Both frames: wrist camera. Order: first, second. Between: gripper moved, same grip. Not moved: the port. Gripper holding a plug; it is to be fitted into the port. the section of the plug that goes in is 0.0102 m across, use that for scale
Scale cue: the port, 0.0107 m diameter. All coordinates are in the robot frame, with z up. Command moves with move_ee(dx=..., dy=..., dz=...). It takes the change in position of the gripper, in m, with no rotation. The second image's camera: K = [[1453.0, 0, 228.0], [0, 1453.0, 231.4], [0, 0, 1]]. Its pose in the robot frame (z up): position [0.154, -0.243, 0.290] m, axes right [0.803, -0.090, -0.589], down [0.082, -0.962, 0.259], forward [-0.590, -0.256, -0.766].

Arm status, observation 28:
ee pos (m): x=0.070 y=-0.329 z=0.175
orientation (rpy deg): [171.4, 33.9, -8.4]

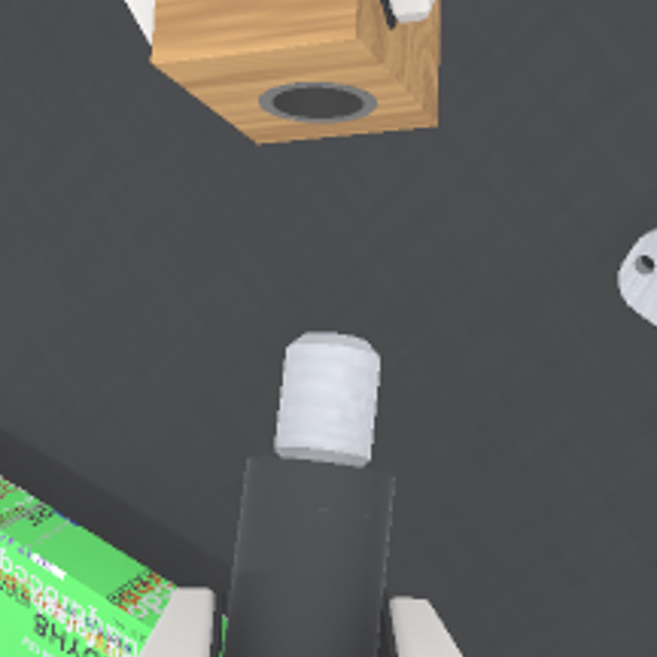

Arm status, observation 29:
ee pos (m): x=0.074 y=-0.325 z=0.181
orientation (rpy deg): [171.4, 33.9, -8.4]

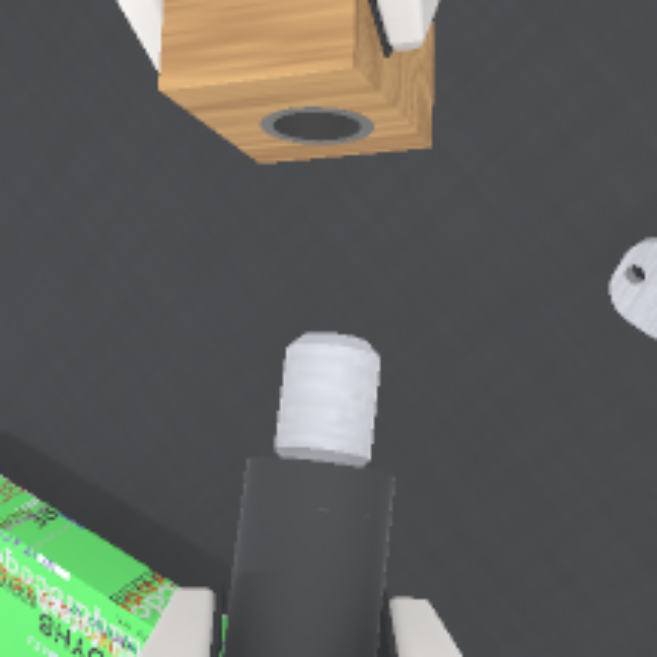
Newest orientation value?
[171.4, 33.9, -8.4]
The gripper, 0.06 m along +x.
move_ee(dx=0.060, dy=0.000, dz=0.000)
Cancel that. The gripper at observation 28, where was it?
x=0.070 y=-0.329 z=0.175
